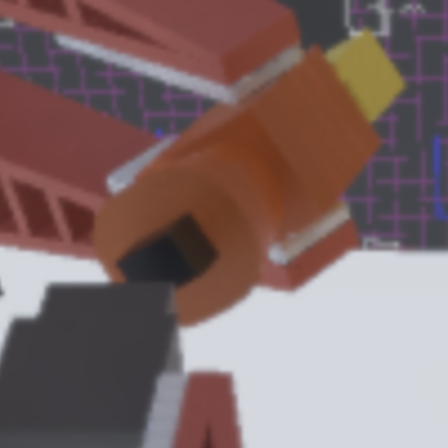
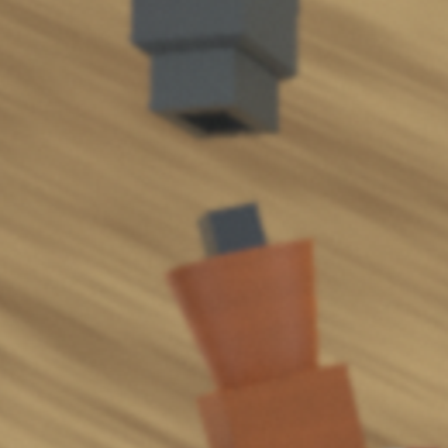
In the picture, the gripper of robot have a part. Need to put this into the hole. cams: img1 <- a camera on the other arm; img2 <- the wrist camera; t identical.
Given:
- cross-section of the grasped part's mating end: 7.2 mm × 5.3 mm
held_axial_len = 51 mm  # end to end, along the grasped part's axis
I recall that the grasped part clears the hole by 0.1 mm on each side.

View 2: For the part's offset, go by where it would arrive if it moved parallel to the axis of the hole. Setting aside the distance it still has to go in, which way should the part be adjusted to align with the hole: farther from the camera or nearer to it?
Nearer
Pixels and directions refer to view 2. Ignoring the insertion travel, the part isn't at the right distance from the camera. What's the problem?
It's too far from the camera.
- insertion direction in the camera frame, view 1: [0.00, 0.55, -0.83]
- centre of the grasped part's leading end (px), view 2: (226, 210)
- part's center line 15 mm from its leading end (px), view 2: (260, 346)
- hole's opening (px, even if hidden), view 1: (116, 325)
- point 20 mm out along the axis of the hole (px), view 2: (212, 308)
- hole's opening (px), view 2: (215, 122)
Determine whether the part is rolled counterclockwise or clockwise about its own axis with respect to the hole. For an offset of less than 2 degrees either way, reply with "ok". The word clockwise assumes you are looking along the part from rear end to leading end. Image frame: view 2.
clockwise
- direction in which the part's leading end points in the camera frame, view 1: [-0.24, 0.39, -0.89]
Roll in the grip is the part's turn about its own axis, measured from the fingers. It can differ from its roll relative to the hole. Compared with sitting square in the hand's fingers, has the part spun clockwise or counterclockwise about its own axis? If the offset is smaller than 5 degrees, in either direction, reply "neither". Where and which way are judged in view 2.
clockwise
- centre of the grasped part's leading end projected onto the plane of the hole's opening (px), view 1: (142, 327)
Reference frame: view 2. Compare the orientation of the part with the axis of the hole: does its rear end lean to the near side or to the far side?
far side
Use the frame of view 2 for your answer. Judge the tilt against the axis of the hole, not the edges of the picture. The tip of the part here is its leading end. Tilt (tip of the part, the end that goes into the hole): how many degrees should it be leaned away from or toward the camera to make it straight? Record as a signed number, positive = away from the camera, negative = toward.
8°
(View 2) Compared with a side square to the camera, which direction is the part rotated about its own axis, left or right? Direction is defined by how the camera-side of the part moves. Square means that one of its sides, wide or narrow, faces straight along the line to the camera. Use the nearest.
right
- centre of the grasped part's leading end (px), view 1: (156, 270)
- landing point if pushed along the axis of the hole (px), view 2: (227, 128)
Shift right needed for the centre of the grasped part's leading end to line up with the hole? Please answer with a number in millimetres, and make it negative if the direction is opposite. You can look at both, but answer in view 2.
-1.2
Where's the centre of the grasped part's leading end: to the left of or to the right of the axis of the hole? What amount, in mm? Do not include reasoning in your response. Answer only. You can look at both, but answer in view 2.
1.2 mm right
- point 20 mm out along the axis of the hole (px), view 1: (148, 205)
